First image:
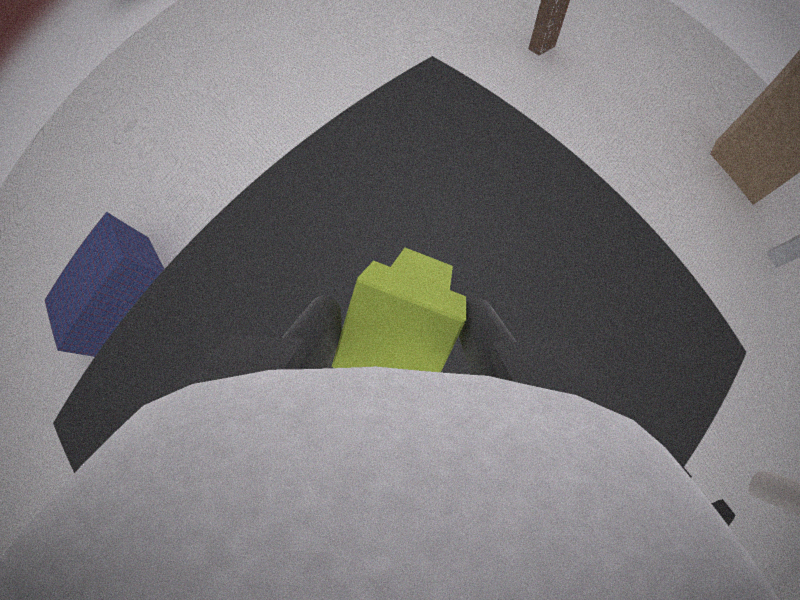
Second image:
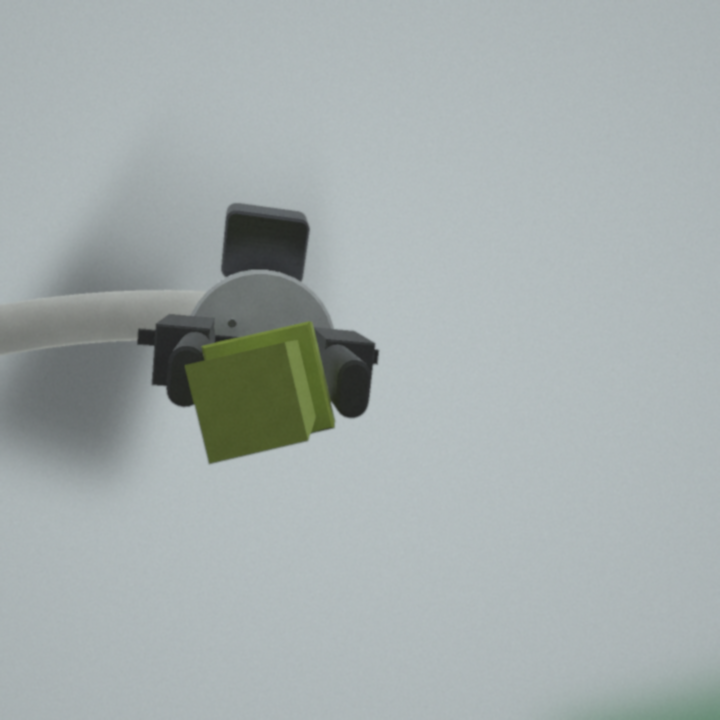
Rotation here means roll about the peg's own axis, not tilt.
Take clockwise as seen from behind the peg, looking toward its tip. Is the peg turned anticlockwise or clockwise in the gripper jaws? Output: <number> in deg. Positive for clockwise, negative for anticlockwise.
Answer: 18.3
